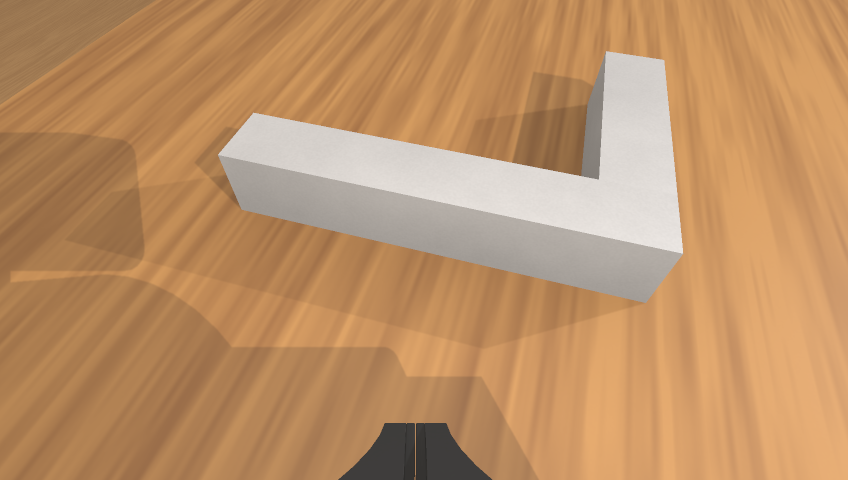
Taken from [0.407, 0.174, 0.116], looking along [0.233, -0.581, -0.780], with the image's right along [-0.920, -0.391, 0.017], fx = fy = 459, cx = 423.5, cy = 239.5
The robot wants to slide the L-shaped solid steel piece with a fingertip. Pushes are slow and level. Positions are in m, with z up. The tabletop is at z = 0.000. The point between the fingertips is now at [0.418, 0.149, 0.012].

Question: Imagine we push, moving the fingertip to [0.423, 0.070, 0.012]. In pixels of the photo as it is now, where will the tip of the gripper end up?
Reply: [499, 193]

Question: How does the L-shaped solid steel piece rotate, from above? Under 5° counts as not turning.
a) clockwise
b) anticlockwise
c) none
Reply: c

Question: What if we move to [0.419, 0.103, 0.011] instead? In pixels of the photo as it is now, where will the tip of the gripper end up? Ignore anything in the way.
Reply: [478, 280]
